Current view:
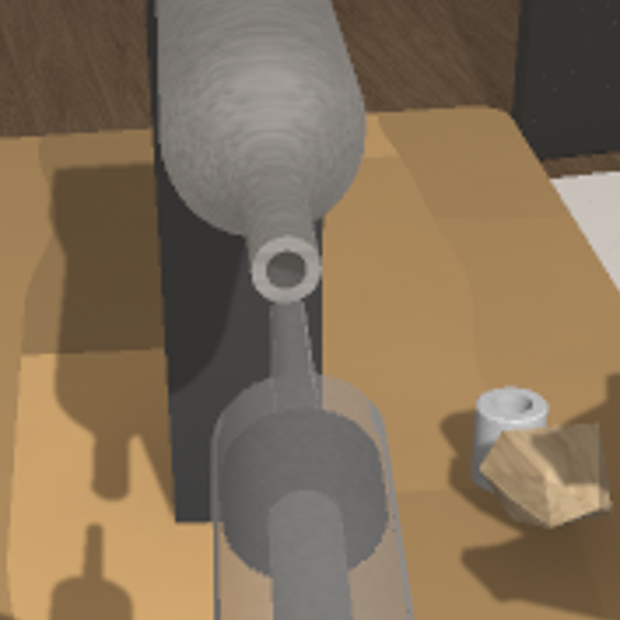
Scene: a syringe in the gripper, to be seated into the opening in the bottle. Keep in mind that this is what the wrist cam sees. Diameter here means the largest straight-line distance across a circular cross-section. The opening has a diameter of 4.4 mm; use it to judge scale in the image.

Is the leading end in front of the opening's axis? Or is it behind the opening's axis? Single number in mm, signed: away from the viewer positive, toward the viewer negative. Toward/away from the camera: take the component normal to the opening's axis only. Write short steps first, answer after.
Leading end at [287, 310], opening at [286, 270]
Gap along the axis ≈ 21.3 mm
Pushed straight in, it lands at [273, 222]
Its miss has a component of 49.1 px toward the viewer
Scale that way ≈ 8.77 px/mm
Offset = 49.1 / 8.77 = 5.6 mm
Answer: -5.6

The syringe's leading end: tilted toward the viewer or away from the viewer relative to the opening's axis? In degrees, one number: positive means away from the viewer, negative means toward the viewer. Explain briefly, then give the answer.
If it were straight, the syringe would be seen about 26° from end-on
It's seen about 31° from end-on
Its tail end leans 31 - 26 = 5° away from the viewer, so its leading end points toward the viewer
Answer: -5

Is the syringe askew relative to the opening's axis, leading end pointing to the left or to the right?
Right

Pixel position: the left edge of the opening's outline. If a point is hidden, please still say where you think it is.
[266, 274]

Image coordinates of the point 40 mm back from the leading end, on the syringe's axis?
[310, 587]

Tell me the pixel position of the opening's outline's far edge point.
[289, 288]

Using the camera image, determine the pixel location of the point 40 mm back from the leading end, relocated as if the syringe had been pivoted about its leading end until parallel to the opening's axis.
[326, 544]
